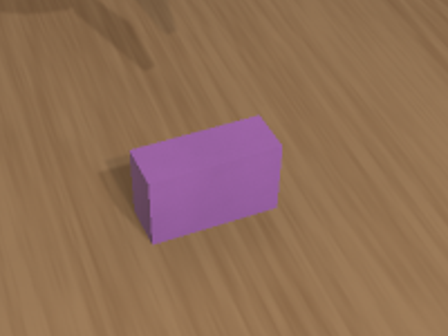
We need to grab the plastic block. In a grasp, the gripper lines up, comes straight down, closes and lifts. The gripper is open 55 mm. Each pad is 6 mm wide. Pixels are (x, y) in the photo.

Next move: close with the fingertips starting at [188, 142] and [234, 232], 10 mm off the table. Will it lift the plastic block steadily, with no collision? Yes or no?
Yes
